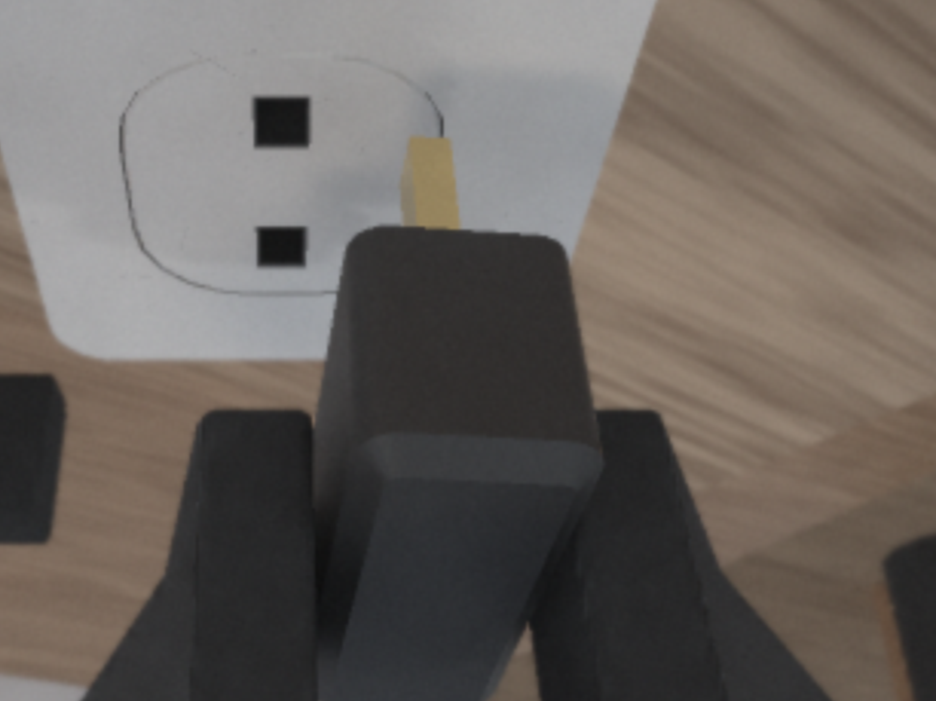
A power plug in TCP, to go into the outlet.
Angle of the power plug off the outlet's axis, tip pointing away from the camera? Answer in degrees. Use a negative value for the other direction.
9
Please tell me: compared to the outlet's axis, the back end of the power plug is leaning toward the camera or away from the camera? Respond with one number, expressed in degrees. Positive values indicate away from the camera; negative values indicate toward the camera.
-9
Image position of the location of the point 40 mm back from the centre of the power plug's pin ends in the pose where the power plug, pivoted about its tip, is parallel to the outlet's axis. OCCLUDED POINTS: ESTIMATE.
(426, 598)
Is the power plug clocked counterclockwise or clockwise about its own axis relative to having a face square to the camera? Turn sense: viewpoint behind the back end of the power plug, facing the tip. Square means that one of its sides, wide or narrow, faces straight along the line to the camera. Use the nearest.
clockwise
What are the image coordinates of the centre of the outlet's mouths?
(281, 189)
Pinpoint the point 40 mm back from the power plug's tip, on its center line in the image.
(431, 568)
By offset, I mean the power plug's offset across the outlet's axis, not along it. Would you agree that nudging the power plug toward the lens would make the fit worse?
Yes
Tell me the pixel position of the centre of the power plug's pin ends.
(406, 236)
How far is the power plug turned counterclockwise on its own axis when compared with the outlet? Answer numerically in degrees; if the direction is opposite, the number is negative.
-5
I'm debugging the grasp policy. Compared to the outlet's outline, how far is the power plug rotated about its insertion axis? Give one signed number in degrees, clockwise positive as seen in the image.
5°
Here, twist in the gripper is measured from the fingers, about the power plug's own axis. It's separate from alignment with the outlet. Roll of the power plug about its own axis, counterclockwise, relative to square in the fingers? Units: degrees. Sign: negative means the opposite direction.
-5
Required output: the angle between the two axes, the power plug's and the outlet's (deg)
9 degrees
